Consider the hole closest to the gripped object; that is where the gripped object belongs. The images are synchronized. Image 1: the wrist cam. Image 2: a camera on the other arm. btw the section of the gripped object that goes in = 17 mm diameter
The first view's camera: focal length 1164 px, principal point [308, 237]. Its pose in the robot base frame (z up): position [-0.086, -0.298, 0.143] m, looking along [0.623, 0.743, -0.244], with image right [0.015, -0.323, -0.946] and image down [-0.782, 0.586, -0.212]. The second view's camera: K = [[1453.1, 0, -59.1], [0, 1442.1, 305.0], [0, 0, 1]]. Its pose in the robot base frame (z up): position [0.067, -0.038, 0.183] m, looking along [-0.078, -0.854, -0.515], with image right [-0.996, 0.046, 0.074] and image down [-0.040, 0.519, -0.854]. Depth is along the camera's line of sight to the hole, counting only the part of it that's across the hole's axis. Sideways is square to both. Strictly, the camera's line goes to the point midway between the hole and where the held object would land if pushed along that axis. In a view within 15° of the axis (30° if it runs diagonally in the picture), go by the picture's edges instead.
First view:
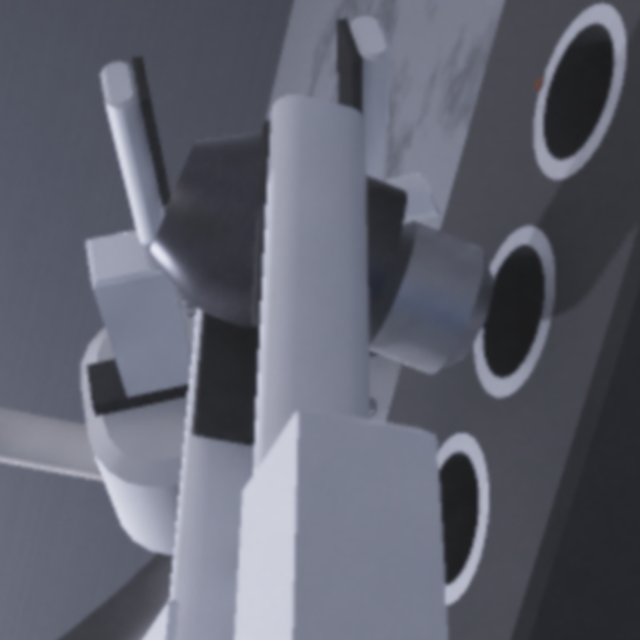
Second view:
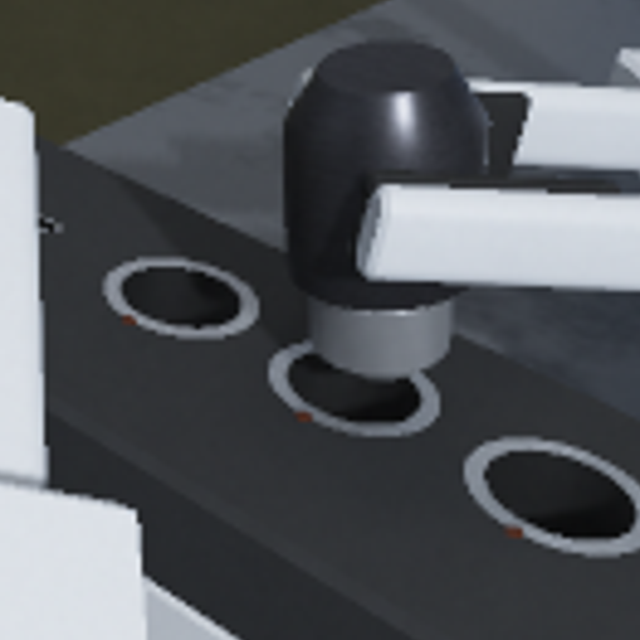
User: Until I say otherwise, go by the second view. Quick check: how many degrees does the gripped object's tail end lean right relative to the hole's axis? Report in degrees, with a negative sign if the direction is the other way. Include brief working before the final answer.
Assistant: Tip at [379, 353]
30 mm back along its center line: [383, 145]
If it were straight, that would be at [437, 141]
The difference has a component of 51.2 px left
At about 8.87 px/mm, that's 51.2 / 8.87 = 5.8 mm
Its tail end leans asin(5.8 / 30) = 11° that way, so its tip points right
=> -11
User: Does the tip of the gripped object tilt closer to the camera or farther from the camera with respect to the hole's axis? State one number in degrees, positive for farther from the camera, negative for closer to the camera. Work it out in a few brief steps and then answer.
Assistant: If it were straight, the gripped object would be seen about 60° from end-on
It's seen about 55° from end-on
Its tail end leans 60 - 55 = 5° closer to the camera, so its tip points farther from the camera
=> +5
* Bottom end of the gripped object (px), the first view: [472, 317]
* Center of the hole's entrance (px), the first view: [512, 311]
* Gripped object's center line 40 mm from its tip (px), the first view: [172, 197]
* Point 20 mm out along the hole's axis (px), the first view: [364, 278]
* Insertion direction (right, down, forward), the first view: [0.95, 0.21, 0.24]
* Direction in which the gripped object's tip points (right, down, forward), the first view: [0.92, 0.37, 0.10]
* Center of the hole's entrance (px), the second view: [353, 386]
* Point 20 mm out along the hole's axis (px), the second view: [389, 253]
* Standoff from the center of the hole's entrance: 5.5 mm
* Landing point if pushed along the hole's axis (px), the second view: [369, 388]
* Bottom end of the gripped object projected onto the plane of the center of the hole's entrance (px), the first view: [512, 325]
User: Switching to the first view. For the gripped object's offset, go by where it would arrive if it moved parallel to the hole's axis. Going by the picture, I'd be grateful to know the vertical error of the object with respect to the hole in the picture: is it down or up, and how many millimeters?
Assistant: Down, 1.8 mm
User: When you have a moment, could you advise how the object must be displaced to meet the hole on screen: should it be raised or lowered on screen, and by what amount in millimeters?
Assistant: Raised, 1.8 mm
